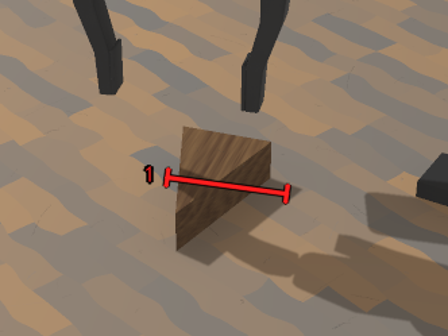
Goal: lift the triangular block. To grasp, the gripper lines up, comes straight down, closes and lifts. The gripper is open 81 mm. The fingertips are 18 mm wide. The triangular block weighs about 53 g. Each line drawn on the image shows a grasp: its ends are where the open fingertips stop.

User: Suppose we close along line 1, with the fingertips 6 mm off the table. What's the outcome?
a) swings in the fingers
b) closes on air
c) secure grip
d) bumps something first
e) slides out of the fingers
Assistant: c
